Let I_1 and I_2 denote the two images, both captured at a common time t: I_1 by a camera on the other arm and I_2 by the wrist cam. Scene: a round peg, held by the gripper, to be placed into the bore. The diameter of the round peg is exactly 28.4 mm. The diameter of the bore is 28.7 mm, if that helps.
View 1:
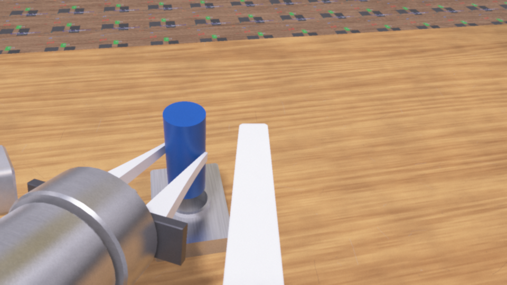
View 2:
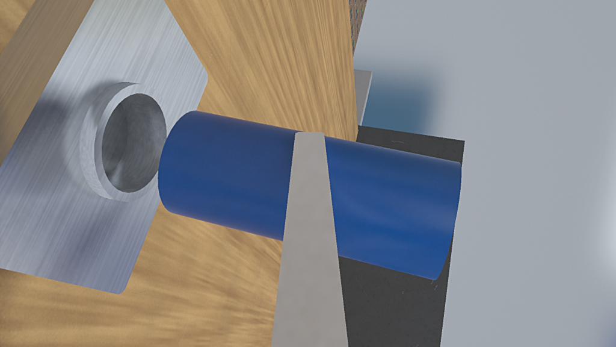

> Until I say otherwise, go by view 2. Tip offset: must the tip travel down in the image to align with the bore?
no
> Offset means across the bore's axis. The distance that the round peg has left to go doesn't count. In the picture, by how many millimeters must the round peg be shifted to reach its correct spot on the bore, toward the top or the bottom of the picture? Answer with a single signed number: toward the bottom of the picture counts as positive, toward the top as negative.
-2.6 mm
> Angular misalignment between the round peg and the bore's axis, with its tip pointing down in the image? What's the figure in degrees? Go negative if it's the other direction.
-2
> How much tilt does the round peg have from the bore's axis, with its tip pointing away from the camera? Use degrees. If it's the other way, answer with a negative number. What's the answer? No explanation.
-1
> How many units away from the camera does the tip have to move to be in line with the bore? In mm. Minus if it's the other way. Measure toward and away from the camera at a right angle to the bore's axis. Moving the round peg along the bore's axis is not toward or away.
2.6
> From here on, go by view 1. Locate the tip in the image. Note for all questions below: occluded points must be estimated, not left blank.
(186, 185)
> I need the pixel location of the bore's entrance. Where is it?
(189, 198)
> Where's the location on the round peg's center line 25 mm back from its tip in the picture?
(186, 161)
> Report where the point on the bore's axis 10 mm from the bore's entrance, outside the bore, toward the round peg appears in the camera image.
(188, 189)
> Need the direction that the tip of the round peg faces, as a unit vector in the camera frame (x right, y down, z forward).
[-0.08, 0.76, 0.64]
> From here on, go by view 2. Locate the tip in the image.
(188, 162)
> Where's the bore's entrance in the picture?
(137, 143)
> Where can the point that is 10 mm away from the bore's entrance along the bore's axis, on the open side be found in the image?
(168, 149)
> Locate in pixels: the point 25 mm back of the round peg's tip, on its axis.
(275, 182)
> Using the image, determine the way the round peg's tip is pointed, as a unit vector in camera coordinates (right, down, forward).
[-0.96, -0.21, 0.20]
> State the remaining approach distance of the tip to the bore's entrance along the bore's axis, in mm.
18.3 mm
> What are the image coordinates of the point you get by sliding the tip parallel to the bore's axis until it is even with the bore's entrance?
(130, 151)
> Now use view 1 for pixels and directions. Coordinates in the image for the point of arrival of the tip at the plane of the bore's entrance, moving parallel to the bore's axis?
(188, 201)
